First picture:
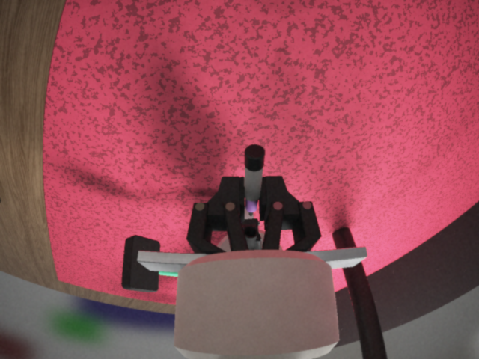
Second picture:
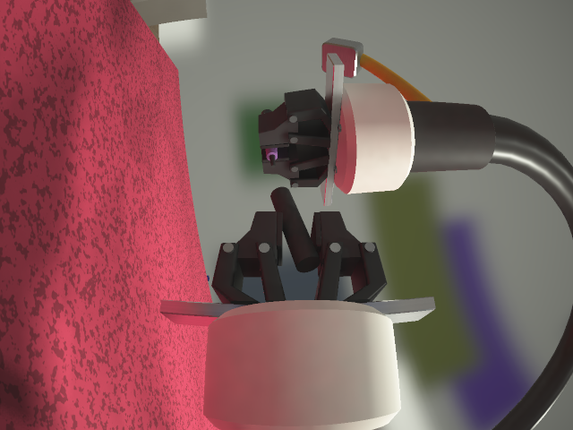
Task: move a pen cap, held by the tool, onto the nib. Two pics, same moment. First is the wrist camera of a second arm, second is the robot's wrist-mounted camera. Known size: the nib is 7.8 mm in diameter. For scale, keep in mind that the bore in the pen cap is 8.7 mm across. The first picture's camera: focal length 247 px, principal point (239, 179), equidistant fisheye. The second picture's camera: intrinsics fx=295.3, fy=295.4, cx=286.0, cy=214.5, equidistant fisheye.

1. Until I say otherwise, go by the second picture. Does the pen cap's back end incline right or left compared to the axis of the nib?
Right
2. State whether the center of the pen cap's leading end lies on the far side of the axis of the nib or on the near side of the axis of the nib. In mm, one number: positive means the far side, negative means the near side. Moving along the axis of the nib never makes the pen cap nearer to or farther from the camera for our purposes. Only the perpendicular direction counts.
+0.3
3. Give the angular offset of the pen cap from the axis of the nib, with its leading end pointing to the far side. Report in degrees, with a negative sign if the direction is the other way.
+6
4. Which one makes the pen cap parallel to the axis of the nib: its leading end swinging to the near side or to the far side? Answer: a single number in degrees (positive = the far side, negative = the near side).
-6
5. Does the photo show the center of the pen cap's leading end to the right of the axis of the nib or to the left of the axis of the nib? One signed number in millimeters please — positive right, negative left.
+1.9
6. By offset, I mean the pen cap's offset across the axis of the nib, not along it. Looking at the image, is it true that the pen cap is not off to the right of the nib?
No
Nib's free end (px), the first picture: (250, 214)
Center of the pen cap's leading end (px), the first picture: (250, 231)
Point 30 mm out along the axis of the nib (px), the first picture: (249, 233)
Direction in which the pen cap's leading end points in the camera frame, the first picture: [0.10, -0.71, -0.70]
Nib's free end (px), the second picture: (273, 166)
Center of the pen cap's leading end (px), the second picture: (280, 194)
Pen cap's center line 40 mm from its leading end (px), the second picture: (302, 249)
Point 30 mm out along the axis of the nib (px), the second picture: (277, 204)
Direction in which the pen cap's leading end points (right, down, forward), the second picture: [-0.27, -0.67, 0.69]
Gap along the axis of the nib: 23.1 mm
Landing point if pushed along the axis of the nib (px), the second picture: (276, 166)
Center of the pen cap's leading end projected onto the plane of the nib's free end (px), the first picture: (251, 217)
